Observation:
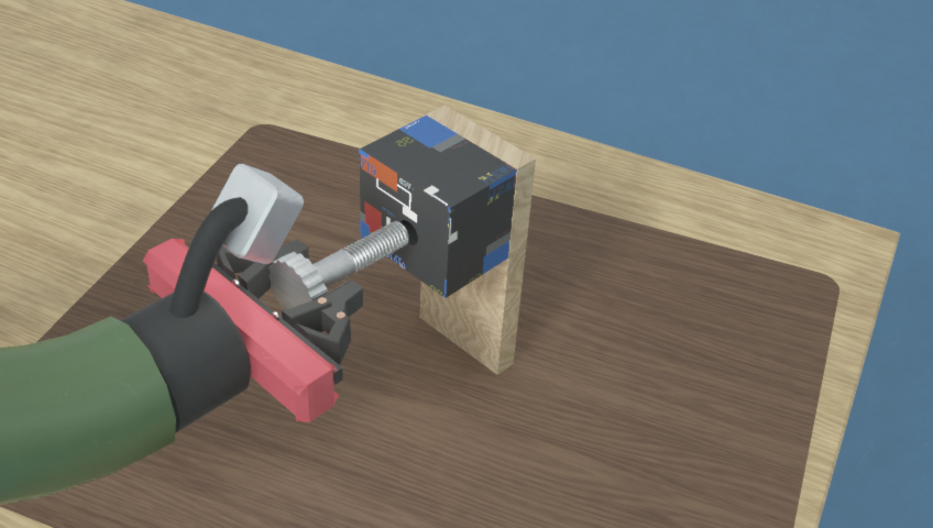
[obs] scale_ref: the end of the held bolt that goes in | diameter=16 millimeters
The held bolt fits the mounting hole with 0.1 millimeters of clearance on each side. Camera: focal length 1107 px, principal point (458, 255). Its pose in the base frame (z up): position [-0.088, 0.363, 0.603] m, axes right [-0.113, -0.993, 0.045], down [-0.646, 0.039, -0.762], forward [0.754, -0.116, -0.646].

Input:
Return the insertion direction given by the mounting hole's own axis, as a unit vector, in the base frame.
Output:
[0.62, -0.78, 0.00]
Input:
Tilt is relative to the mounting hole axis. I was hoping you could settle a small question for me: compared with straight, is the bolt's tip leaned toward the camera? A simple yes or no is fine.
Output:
No
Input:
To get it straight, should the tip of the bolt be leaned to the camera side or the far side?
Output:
Lean it 2° to the camera side.
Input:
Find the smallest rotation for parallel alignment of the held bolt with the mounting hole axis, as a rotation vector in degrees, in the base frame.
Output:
[-2, -1, 0]
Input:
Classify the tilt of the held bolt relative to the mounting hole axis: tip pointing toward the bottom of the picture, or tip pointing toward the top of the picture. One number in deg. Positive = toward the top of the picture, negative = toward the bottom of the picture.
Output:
-1
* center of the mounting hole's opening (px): (408, 232)
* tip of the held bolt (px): (400, 232)
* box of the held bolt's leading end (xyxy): [392, 221, 408, 244]
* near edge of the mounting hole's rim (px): (414, 228)
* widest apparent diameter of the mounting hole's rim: 28 px
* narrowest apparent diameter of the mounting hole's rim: 15 px
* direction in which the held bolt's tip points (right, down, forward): [0.70, -0.41, 0.59]
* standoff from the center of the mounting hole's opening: 5.3 mm
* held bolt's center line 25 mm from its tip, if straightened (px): (368, 251)
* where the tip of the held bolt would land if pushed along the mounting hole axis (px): (407, 229)
